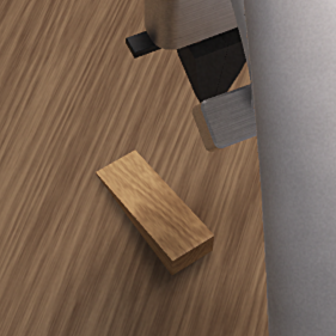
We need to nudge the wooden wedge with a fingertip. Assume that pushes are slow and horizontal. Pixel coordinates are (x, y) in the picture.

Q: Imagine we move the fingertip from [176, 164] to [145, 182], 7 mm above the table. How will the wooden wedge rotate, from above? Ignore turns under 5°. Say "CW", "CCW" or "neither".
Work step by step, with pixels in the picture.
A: In the picture, it goes mostly left.
The center of mass is at [163, 219].
The push's line passes above the center of mass.
Pushing left, above the center of mass, turns it counterclockwise.
Answer: CCW
